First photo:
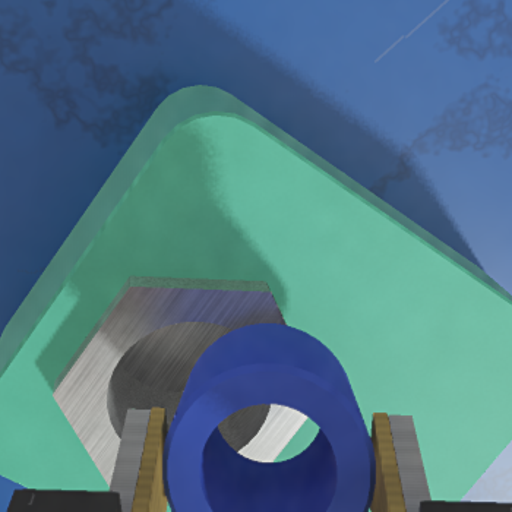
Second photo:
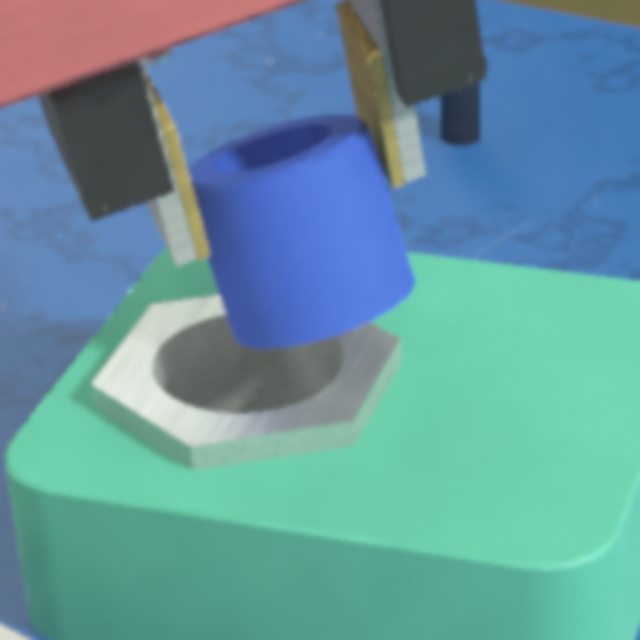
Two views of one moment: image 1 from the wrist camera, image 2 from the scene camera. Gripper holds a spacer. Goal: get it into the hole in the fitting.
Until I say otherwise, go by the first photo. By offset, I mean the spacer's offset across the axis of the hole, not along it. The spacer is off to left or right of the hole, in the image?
Right

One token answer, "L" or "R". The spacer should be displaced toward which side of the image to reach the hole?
L

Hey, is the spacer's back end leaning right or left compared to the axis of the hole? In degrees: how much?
Left, 7°

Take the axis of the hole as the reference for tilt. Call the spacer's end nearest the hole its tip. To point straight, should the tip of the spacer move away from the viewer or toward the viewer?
toward

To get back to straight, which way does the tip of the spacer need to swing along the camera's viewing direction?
Toward the camera
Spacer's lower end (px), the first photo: (268, 408)
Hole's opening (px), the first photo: (190, 397)
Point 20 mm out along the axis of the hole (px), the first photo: (200, 466)
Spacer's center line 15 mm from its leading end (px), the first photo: (268, 439)
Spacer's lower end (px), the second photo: (324, 307)
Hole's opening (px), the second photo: (247, 360)
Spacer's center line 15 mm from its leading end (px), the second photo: (296, 222)
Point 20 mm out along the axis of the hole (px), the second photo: (239, 253)
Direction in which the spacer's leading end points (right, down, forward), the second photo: [0.28, 0.88, 0.37]
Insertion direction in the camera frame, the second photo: [0.03, 0.83, 0.56]
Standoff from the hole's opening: 7 mm
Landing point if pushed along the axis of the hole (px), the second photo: (326, 342)
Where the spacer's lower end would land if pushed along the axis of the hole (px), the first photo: (262, 388)

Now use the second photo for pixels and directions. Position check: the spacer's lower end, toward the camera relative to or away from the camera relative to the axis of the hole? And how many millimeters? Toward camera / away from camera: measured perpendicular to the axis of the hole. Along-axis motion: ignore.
Away, 4 mm

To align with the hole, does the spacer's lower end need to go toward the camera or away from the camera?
Toward
